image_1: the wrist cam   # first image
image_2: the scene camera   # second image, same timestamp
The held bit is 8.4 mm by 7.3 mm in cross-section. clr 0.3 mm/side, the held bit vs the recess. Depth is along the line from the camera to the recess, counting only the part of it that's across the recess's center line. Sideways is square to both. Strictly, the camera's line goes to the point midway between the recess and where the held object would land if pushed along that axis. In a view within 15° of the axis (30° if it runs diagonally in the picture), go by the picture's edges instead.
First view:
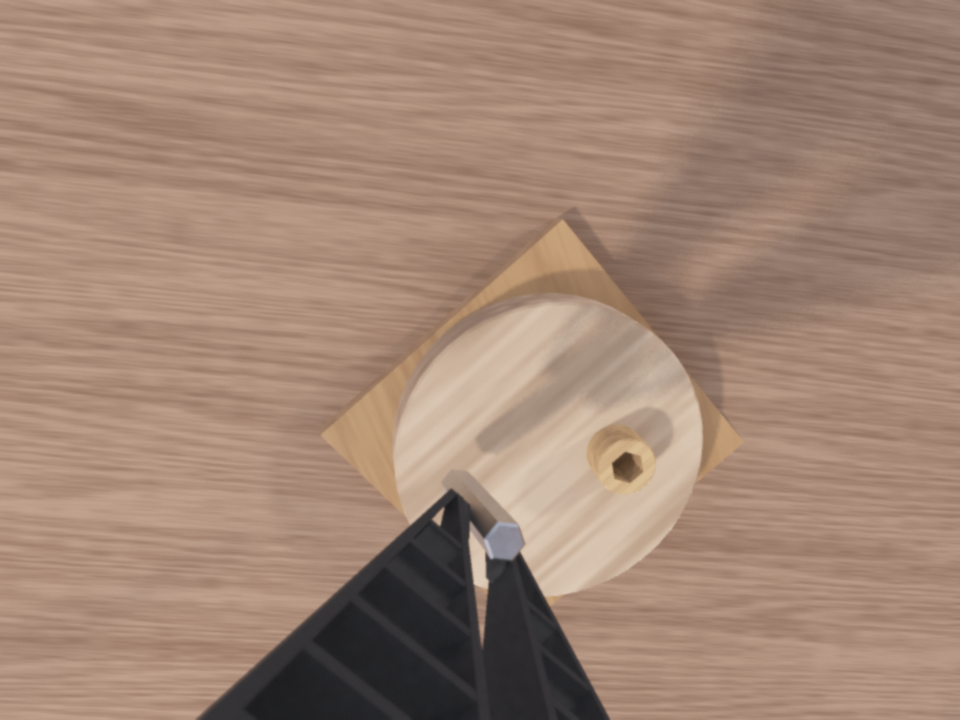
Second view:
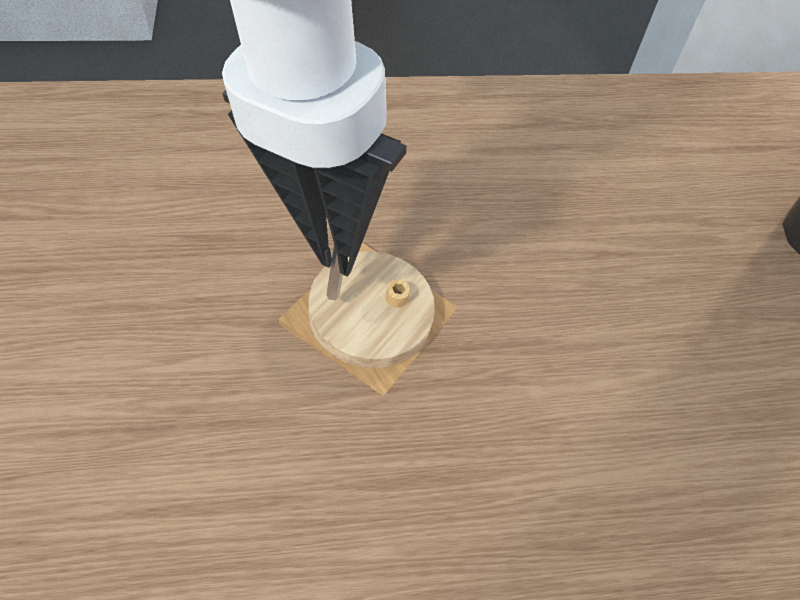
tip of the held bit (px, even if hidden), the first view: (456, 483)
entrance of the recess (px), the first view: (627, 467)
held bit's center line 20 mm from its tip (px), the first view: (475, 506)
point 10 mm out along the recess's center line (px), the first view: (641, 483)
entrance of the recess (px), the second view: (398, 288)
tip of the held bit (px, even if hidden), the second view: (332, 296)
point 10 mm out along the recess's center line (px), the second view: (400, 280)
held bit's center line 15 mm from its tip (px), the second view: (335, 280)
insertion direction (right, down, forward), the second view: [-0.13, 0.53, 0.84]
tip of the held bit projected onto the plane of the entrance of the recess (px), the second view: (332, 298)
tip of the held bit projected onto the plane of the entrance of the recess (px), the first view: (455, 480)

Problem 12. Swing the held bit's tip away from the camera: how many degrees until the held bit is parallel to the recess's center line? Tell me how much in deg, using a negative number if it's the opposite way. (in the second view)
11

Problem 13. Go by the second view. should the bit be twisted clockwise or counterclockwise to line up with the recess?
clockwise

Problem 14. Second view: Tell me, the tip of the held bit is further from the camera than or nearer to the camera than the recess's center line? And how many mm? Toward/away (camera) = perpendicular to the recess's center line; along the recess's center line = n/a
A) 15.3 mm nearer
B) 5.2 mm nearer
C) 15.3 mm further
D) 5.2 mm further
A

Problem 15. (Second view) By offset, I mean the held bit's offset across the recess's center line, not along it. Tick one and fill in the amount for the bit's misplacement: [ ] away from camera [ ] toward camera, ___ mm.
Toward camera, 15.3 mm
